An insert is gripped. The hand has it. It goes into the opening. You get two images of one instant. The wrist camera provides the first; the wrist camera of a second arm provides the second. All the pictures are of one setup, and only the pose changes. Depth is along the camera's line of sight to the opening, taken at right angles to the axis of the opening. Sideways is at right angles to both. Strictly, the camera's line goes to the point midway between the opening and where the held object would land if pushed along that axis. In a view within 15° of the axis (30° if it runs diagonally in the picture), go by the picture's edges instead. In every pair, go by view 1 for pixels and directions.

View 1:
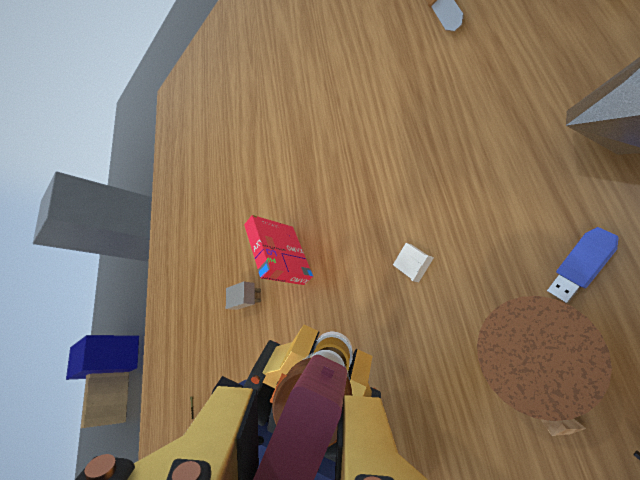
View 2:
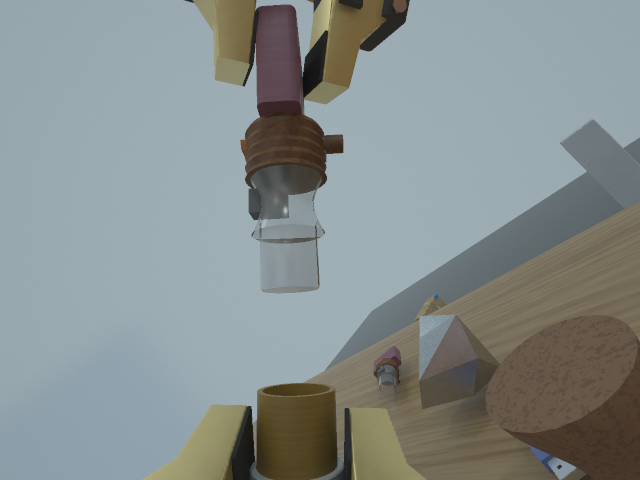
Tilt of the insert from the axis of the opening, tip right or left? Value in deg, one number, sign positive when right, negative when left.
2

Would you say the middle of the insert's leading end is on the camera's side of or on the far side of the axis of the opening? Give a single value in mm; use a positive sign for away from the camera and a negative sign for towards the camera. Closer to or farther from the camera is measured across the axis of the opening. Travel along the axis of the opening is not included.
-4.7
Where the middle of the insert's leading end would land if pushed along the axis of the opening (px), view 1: (330, 353)
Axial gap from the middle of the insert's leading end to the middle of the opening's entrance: 24.4 mm

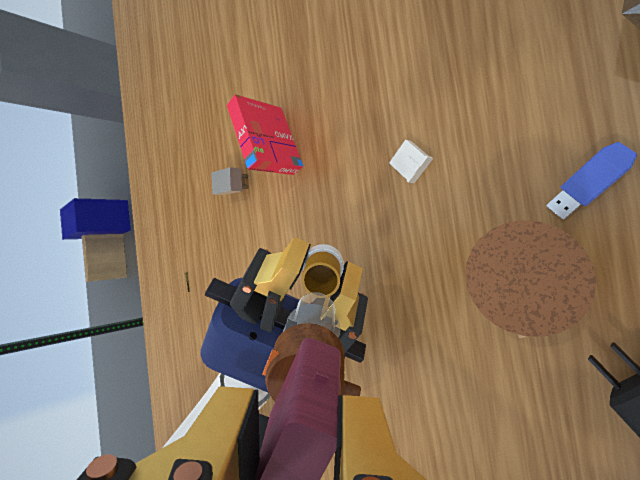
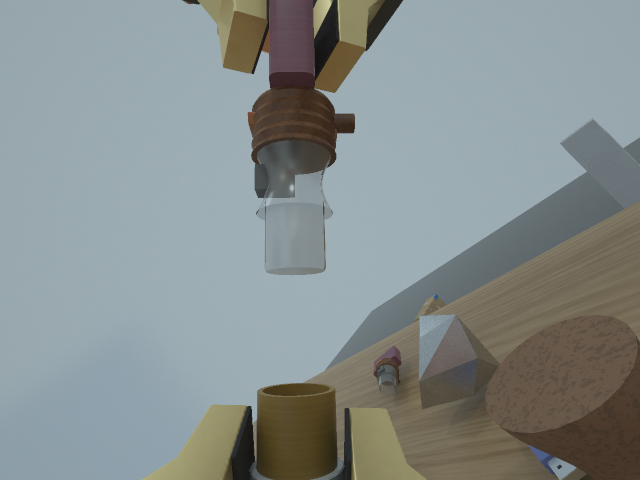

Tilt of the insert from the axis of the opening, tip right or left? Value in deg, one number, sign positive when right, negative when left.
0

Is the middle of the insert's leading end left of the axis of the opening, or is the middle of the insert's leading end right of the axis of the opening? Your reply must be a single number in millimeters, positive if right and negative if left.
0.0

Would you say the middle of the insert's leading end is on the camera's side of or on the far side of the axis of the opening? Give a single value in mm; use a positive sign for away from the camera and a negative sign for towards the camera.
0.1
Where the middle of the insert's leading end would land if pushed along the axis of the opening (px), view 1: (320, 280)
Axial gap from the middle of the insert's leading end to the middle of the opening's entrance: 28.7 mm

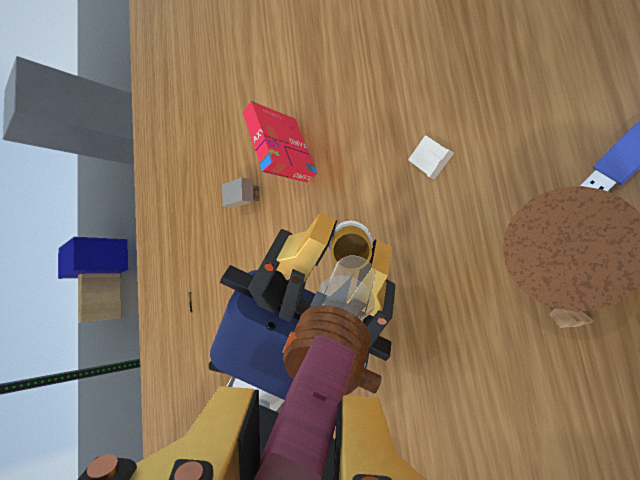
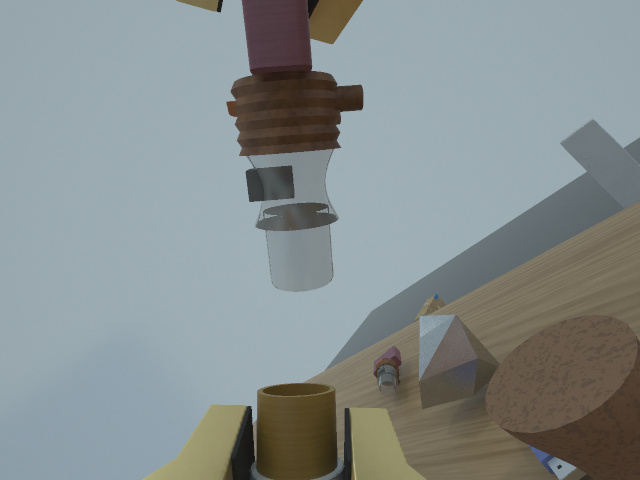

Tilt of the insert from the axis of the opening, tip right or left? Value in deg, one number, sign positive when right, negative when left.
14

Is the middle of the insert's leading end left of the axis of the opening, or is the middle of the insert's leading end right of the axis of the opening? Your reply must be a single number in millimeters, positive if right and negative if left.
1.1

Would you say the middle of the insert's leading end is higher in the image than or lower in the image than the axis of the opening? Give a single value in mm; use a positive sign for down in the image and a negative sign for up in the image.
2.3
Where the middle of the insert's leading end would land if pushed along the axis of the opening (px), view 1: (353, 256)
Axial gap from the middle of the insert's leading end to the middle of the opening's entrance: 26.3 mm

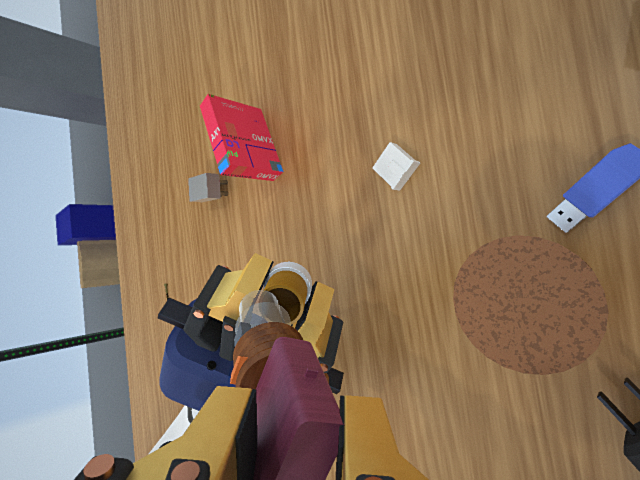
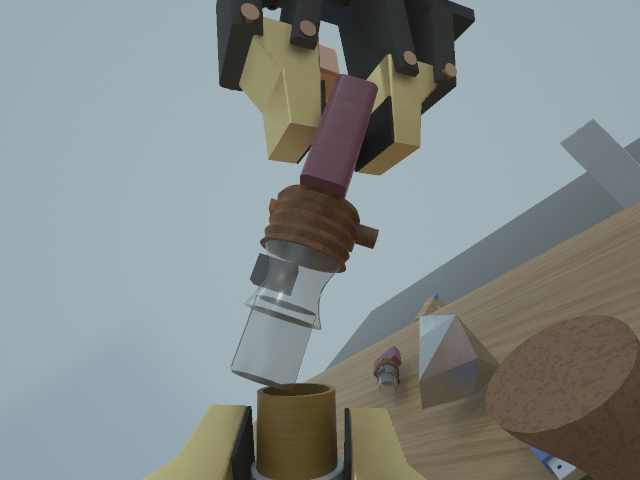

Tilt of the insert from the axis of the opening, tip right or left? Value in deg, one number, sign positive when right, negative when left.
-19

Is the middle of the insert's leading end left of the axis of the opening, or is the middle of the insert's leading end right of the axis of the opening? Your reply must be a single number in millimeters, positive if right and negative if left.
-8.2
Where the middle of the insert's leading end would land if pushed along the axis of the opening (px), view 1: (260, 303)
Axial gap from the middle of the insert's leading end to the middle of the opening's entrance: 2.7 mm

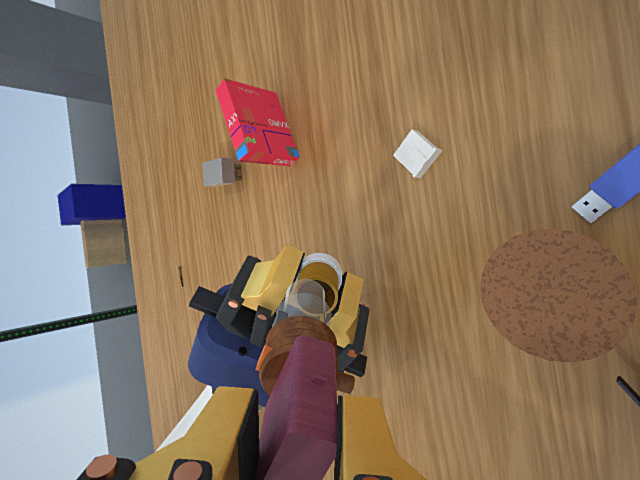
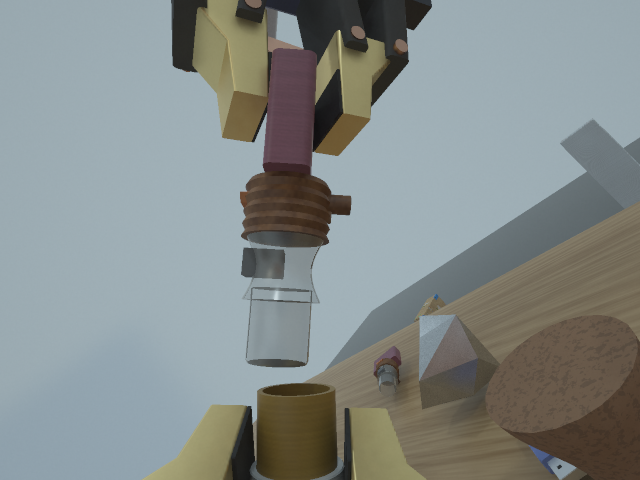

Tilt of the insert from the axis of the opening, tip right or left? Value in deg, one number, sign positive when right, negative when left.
-4

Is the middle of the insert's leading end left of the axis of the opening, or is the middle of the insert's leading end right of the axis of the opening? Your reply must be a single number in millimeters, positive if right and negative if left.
-4.3

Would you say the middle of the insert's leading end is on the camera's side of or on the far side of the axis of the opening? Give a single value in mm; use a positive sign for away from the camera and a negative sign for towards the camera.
-3.6
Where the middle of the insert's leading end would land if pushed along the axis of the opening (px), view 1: (307, 288)
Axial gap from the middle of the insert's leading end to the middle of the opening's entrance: 6.0 mm

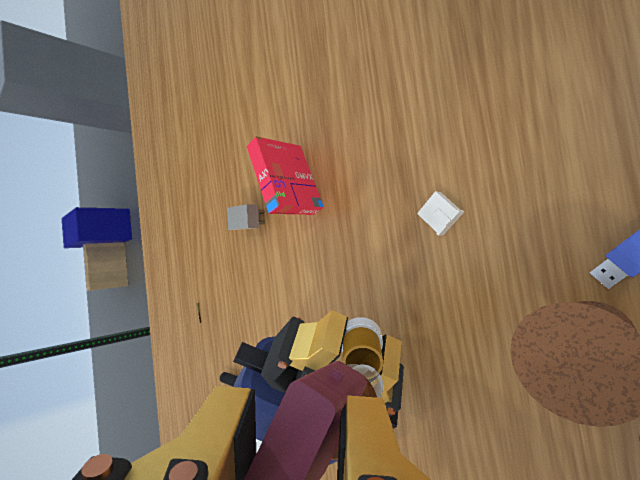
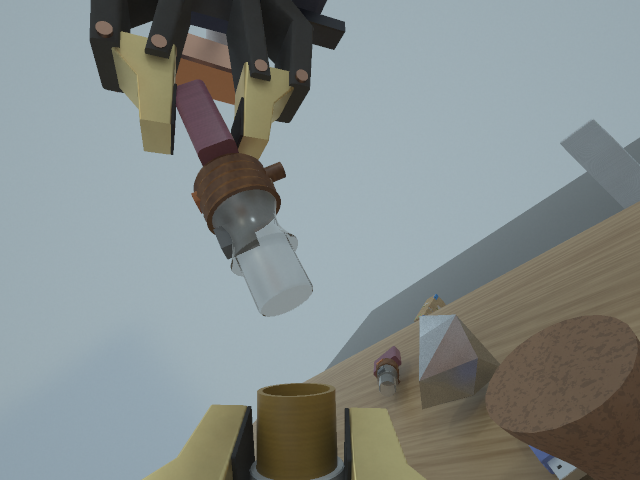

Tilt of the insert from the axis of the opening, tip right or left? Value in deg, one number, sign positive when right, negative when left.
14

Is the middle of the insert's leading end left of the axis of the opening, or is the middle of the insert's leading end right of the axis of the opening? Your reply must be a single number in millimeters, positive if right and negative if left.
-0.1

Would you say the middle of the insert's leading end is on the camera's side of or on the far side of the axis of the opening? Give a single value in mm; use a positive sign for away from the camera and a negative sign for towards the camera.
-4.9
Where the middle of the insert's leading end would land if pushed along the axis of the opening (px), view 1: (362, 354)
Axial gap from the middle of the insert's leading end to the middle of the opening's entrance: 21.4 mm
